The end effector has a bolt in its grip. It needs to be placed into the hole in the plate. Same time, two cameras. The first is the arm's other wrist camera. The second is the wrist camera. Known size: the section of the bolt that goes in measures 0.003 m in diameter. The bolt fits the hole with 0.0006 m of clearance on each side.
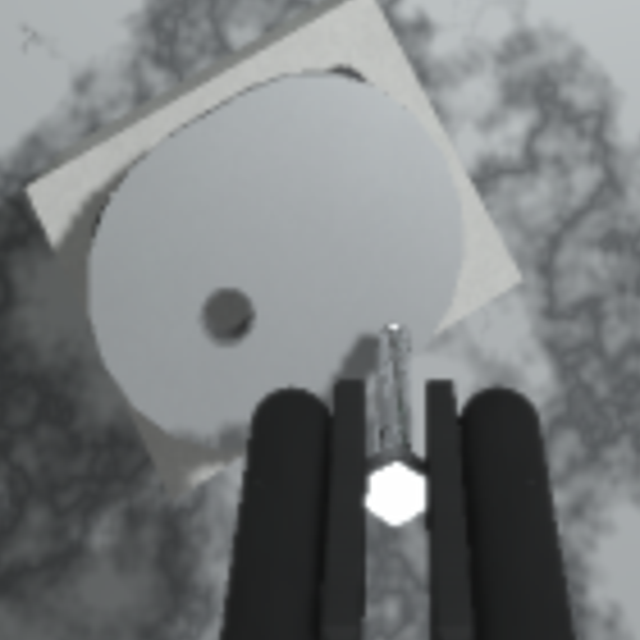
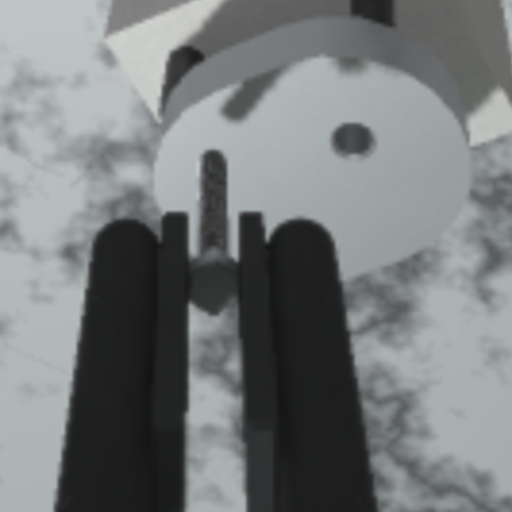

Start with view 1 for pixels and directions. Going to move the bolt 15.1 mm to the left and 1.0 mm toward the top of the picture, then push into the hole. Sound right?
Not yet. Swing the bolt's tail end 5° to the right and 16° toward the top of the picture, pivoting on its tip. Then make that move, and slide it straight in.
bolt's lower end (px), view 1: [394, 338]
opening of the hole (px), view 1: [227, 317]
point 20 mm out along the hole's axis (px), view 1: [226, 363]
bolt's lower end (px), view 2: [212, 161]
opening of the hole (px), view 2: [353, 141]
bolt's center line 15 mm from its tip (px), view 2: [213, 238]
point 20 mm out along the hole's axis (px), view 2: [356, 295]
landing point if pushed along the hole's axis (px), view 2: [216, 125]
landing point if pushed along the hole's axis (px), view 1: [389, 326]

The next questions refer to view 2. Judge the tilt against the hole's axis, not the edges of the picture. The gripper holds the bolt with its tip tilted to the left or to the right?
The tip is tilted to the left.

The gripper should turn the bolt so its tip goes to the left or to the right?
So the tip goes to the right.
